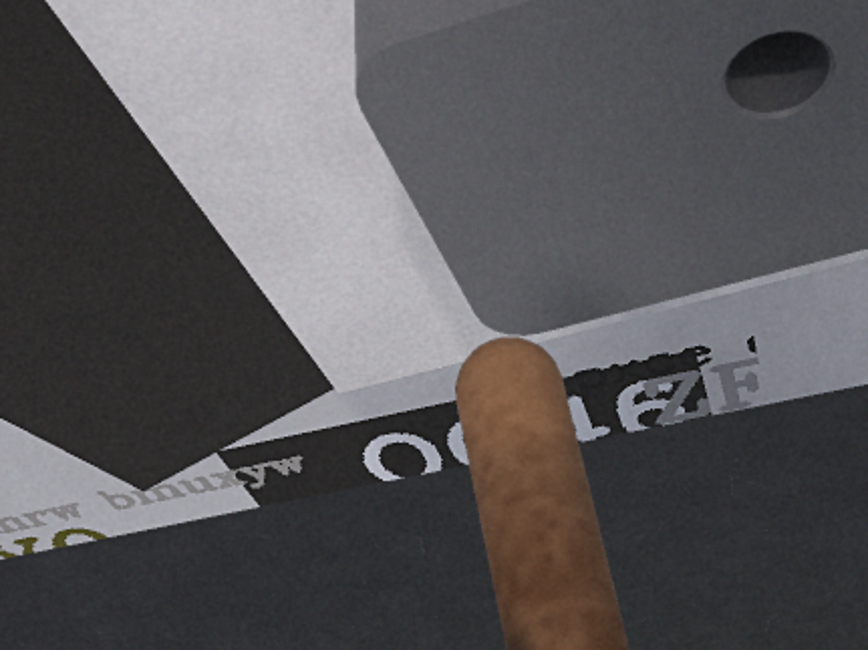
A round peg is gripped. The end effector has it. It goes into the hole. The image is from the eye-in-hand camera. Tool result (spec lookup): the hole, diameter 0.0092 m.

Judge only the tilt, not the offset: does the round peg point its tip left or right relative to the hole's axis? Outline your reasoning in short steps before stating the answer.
Tip at (500, 349)
20 mm back along its center line: (546, 555)
If it were straight, that would be at (514, 560)
The difference has a component of 31.4 px right
At about 13.04 px/mm, that's 31.4 / 13.04 = 2.4 mm
Its tail end leans asin(2.4 / 20) = 7° that way, so its tip points left
Answer: left

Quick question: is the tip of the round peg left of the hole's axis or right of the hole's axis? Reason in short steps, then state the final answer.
Tip at (500, 349), hole at (778, 76)
Gap along the axis ≈ 26.1 mm
Pushed straight in, it lands at (483, 118)
Its miss has a component of 297.7 px left
Scale that way ≈ 11.29 px/mm
Offset = 297.7 / 11.29 = 26.4 mm
Answer: left
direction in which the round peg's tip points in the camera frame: [-0.17, -0.87, 0.46]
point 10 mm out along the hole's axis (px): (794, 160)
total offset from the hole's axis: 26.4 mm
